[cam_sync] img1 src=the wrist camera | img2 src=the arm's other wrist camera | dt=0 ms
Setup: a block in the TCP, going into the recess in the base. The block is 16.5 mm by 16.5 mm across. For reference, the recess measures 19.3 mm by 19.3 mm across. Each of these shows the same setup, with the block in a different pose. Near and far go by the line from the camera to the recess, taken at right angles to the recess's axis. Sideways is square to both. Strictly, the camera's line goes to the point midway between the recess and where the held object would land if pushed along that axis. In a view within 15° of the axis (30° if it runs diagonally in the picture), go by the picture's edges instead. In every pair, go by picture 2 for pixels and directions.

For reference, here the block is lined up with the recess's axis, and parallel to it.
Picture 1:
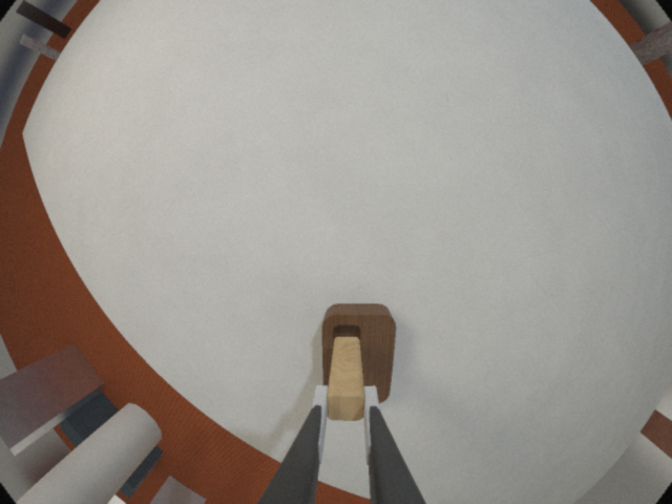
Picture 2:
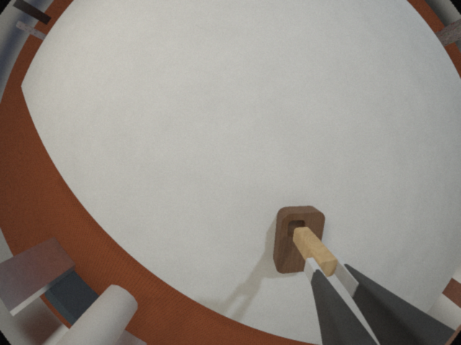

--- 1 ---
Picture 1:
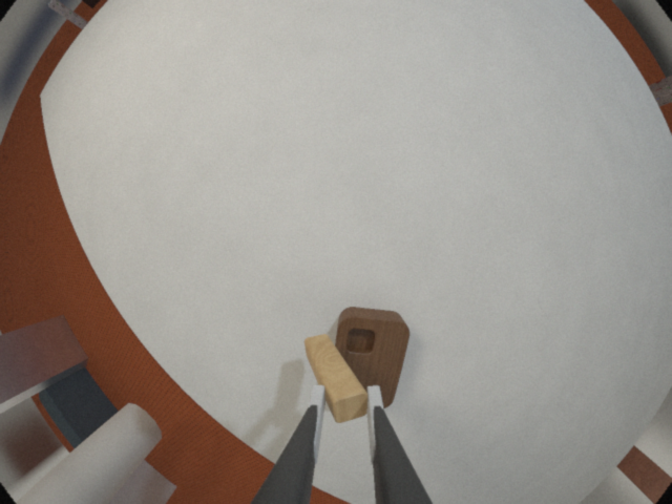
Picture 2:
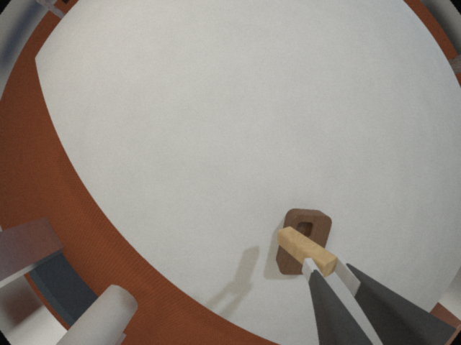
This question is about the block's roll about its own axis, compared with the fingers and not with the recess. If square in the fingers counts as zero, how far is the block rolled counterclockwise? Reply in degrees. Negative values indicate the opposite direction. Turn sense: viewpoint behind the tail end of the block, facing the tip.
+5.0

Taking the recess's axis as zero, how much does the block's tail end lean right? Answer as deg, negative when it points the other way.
+20.2

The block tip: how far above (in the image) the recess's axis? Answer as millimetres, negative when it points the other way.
+4.8

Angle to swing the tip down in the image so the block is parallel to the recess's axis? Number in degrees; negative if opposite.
+3.7

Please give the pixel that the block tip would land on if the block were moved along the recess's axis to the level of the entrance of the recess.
(279, 228)

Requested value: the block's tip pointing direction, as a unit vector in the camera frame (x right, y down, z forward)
[-0.30, -0.13, 0.94]

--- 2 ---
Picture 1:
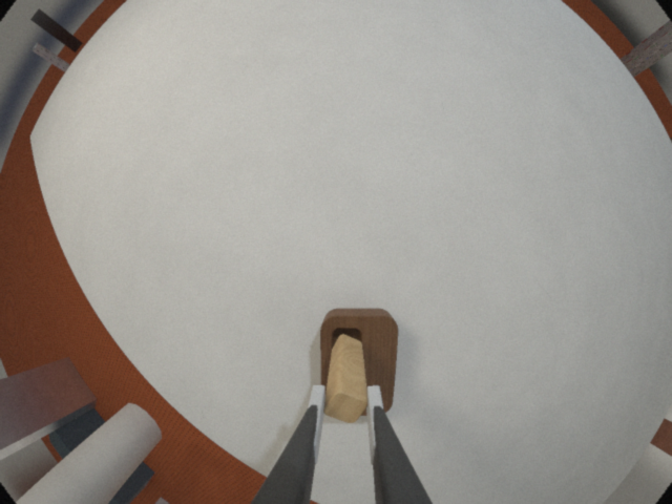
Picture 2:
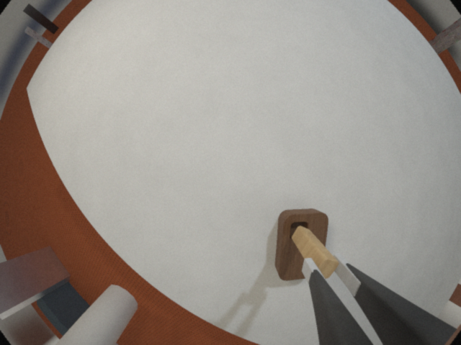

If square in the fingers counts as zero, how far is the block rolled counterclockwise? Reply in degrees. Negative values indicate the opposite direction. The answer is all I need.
-25.5

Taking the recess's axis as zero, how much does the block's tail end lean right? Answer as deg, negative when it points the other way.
-0.1

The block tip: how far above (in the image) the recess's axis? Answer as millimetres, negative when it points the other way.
-2.1

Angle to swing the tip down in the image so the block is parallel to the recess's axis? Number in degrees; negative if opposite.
+6.4

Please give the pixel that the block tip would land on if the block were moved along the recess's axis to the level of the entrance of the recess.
(299, 232)

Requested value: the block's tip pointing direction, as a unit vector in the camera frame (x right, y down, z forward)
[0.05, -0.09, 0.99]

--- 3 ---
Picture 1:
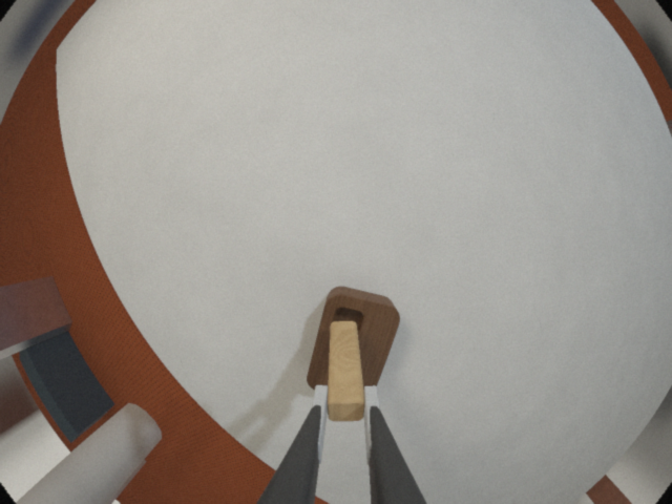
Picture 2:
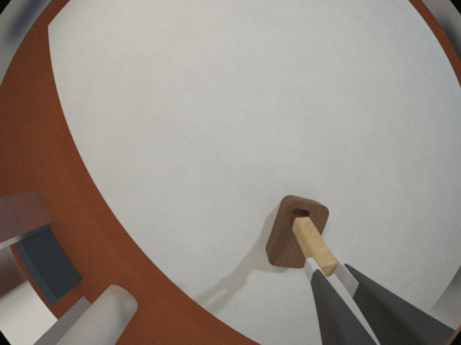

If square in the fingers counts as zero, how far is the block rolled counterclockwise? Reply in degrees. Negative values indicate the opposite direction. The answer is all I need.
-0.4

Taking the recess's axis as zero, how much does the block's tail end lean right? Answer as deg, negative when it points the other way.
+1.7

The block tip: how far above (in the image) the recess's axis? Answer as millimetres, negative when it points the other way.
-1.6

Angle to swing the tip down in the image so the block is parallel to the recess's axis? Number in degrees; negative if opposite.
+14.4

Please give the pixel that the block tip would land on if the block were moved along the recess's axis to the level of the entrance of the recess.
(297, 220)

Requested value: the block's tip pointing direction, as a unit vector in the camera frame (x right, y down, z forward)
[0.00, -0.33, 0.94]

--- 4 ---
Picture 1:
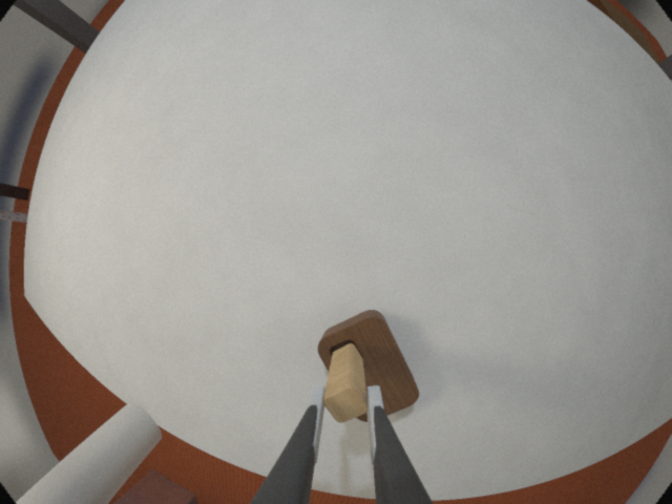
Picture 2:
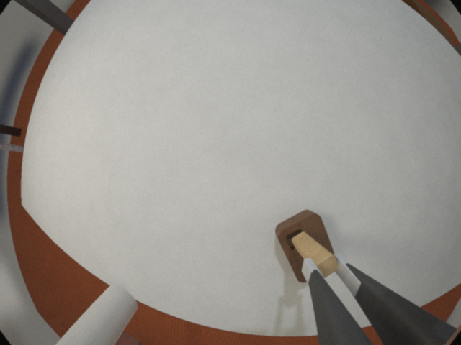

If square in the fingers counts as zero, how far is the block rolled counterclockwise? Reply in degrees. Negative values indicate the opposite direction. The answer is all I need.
+30.5

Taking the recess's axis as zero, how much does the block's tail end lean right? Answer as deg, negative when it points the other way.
+2.8

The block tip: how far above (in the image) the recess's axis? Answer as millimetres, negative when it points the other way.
+2.3

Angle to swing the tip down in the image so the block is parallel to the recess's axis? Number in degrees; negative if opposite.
-1.4

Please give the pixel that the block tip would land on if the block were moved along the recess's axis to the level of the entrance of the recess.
(298, 237)

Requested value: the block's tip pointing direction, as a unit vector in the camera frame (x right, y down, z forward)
[0.06, 0.05, 1.00]
